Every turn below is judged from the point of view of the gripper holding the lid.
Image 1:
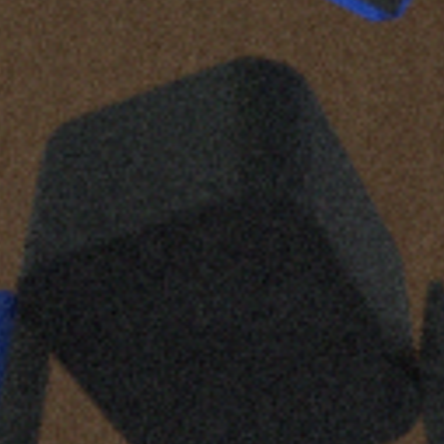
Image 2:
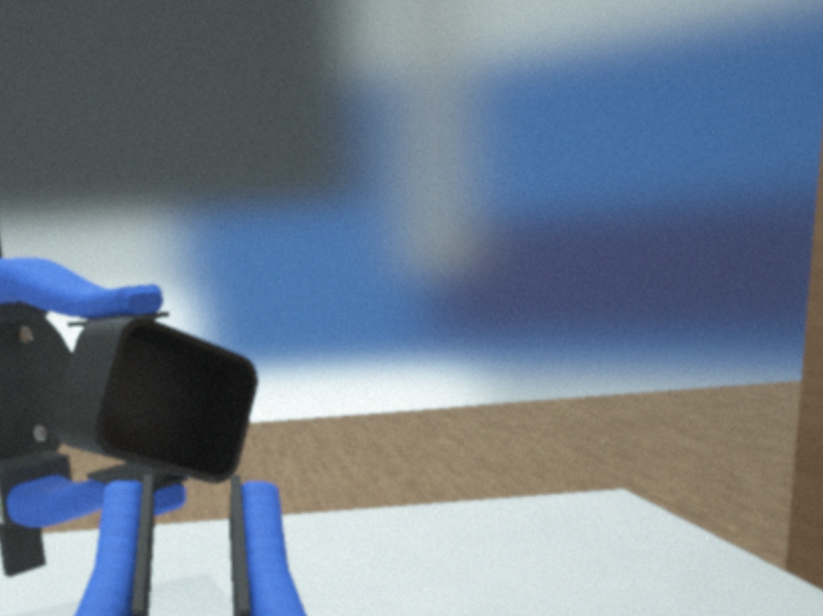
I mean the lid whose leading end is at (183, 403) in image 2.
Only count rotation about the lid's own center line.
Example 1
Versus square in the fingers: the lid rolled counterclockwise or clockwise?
Counterclockwise
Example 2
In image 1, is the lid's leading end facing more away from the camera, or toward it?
Away
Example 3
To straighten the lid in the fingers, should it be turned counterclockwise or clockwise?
Clockwise
